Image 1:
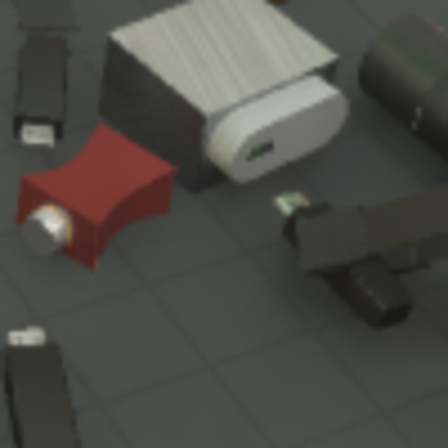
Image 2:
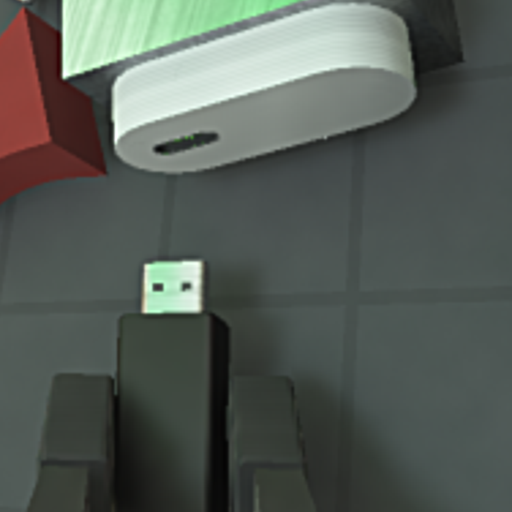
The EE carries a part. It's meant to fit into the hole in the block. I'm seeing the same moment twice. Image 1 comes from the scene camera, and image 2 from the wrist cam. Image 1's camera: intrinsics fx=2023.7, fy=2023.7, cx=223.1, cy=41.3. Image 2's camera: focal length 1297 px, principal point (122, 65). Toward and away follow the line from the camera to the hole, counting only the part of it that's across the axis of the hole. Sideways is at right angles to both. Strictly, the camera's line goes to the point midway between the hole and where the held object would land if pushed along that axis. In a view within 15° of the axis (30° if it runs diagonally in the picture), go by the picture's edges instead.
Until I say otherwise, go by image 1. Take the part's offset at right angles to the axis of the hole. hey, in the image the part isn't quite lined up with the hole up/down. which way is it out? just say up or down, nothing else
down
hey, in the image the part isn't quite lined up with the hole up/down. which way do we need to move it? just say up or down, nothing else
up
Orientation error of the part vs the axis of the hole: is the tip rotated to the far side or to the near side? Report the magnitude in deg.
2° to the far side
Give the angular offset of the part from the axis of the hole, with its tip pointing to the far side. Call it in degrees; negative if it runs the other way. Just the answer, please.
+2
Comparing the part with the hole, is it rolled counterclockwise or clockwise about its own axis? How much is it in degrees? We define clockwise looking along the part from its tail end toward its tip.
13° clockwise
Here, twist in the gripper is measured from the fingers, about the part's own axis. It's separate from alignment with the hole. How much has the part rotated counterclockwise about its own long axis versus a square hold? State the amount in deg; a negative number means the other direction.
+18
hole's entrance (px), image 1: (260, 150)
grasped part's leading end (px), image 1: (286, 198)
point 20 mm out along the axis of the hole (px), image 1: (315, 196)
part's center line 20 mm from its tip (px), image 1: (336, 252)
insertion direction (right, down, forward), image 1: [-0.65, -0.52, 0.55]
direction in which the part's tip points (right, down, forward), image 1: [-0.56, -0.59, 0.58]
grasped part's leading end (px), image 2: (175, 263)
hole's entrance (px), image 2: (185, 143)
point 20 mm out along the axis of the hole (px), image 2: (193, 294)
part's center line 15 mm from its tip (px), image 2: (172, 384)
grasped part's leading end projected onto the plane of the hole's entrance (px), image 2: (171, 157)
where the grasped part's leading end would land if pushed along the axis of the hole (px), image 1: (246, 164)
